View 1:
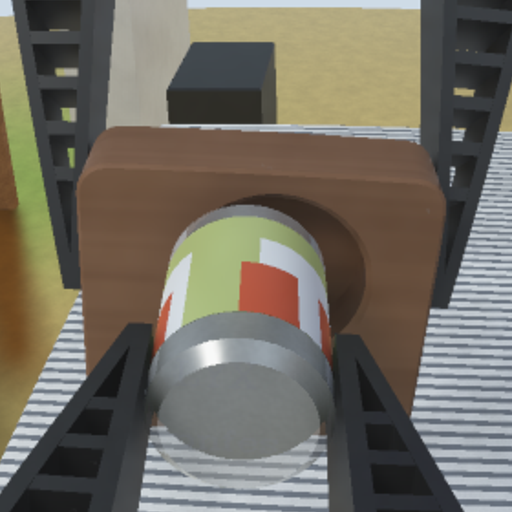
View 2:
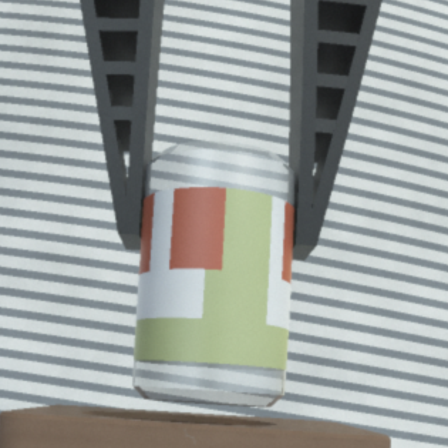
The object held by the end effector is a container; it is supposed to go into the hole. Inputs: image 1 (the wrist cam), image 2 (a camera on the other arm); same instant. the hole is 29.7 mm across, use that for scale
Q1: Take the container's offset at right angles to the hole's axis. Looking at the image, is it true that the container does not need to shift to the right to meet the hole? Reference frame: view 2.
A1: Yes
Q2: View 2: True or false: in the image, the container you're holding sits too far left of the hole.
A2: False
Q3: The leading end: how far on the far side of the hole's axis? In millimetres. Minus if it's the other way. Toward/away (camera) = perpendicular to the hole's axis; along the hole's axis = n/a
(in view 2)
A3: -4.3
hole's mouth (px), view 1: (273, 283)
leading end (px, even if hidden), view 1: (246, 268)
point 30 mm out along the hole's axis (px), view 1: (273, 399)
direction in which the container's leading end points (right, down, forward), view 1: [0.07, -0.57, 0.82]
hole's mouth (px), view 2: (178, 417)
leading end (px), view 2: (207, 403)
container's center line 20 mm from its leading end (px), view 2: (215, 275)
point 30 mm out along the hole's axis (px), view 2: (189, 234)
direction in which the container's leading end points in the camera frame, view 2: [-0.06, 1.00, 0.03]
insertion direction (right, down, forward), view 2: [-0.06, 1.00, 0.03]
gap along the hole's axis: 2.8 mm
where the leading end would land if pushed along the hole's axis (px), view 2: (206, 420)
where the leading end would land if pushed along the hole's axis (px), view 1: (247, 259)
